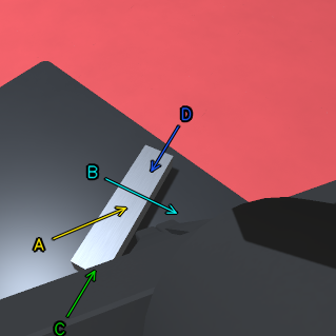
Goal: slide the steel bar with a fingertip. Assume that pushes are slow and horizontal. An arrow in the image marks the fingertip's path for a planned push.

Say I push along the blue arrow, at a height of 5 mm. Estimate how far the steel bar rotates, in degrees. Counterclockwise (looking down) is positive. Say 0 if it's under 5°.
0
